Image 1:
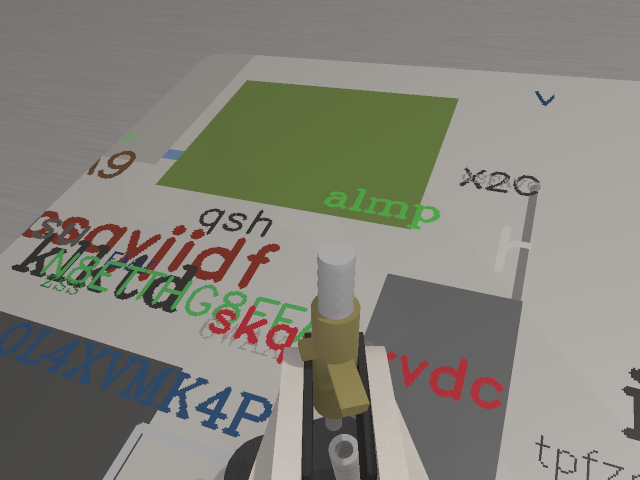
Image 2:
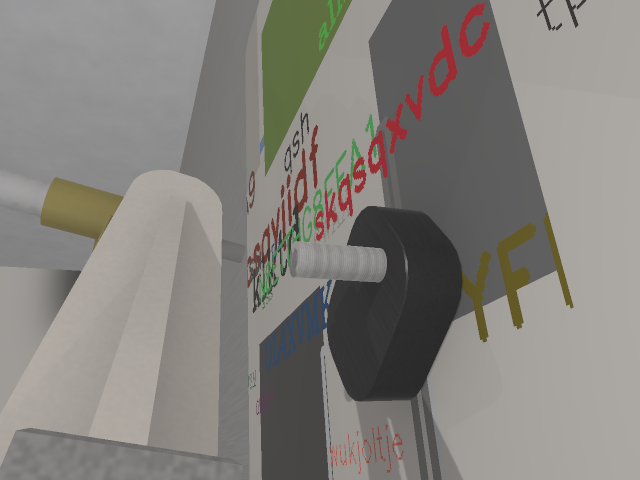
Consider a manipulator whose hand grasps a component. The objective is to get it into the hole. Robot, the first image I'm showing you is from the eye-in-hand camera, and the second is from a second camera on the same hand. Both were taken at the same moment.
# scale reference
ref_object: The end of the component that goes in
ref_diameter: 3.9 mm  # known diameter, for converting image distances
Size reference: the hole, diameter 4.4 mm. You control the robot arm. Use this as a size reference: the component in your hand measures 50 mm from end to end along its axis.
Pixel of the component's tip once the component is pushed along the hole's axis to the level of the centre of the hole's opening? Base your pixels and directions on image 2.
x=291, y=258
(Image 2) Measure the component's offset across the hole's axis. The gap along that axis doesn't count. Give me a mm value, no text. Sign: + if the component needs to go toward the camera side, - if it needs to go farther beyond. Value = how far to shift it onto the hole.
2.1
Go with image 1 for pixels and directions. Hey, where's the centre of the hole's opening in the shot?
x=344, y=449
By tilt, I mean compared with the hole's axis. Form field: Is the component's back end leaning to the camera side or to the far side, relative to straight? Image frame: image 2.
The back end leans 2° to the far side.
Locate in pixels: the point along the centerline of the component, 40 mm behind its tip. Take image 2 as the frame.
x=34, y=197
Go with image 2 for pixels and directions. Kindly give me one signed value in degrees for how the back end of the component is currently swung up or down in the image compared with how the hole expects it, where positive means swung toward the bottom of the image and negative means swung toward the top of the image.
-11°
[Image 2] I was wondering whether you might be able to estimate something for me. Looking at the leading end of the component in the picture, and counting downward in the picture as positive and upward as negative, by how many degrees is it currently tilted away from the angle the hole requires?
+11°
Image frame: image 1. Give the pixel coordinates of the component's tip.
x=333, y=423
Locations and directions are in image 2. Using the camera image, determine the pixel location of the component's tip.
x=242, y=254
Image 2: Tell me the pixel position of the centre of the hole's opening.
x=294, y=259
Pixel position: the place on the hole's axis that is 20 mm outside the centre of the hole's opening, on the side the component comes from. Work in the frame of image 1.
x=335, y=411
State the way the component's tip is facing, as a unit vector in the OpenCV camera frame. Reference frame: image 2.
[0.92, 0.27, 0.29]
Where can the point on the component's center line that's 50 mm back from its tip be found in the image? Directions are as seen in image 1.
x=336, y=254
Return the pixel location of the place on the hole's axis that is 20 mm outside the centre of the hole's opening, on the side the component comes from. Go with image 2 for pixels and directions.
x=197, y=252
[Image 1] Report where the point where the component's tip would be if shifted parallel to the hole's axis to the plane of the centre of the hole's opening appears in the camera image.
x=338, y=442
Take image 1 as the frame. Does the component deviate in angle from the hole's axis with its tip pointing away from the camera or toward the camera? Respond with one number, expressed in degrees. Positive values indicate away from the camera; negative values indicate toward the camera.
-8
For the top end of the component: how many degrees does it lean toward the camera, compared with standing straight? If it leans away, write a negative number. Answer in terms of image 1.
-8°
